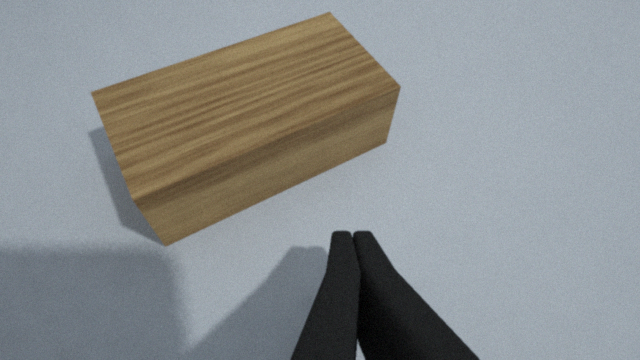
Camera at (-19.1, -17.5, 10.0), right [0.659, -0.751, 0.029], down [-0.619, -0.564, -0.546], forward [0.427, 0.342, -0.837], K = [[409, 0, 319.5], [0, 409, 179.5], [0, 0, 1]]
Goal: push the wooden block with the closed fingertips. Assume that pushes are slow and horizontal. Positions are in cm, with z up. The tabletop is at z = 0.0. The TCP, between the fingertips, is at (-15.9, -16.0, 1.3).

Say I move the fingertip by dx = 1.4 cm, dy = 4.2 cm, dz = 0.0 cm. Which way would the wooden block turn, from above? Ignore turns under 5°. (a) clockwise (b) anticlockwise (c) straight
c

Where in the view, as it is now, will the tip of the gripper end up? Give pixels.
(263, 132)

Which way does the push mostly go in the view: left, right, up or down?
up

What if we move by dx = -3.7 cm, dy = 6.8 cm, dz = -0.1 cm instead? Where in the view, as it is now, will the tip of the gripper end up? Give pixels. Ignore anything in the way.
(36, 198)
